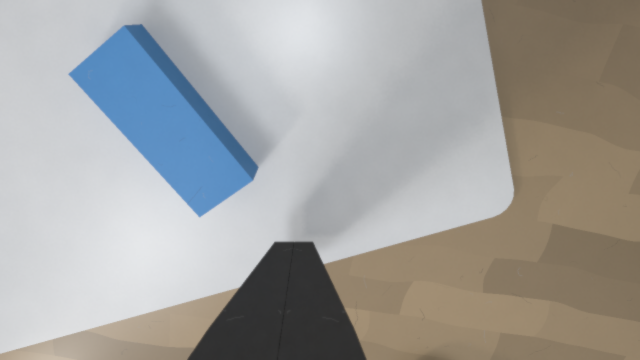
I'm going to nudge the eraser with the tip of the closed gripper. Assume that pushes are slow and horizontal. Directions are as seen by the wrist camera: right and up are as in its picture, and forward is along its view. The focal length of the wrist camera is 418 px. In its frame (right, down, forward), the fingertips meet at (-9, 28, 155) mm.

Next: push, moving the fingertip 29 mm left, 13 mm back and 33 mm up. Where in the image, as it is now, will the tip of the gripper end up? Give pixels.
(206, 163)

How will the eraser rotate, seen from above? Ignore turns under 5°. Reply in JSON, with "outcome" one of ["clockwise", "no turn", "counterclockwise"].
{"outcome": "no turn"}
